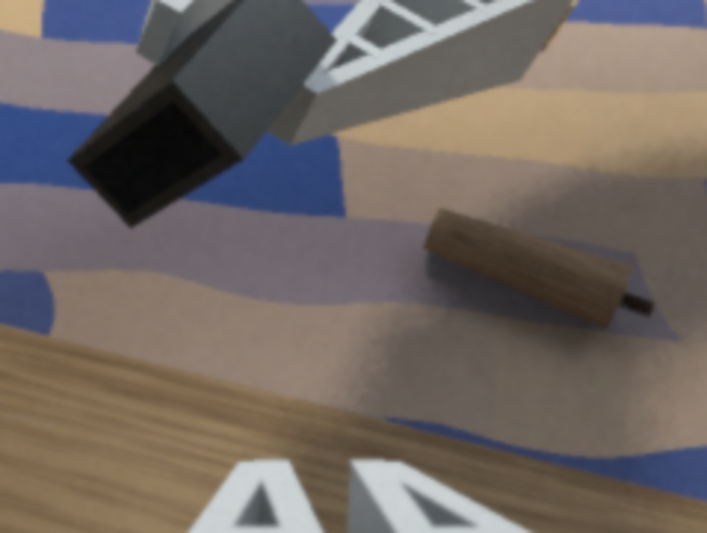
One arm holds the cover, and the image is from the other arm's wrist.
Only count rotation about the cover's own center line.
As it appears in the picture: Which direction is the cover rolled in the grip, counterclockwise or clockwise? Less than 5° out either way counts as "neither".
clockwise
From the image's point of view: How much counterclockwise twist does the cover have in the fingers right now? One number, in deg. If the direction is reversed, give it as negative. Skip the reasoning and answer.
-24
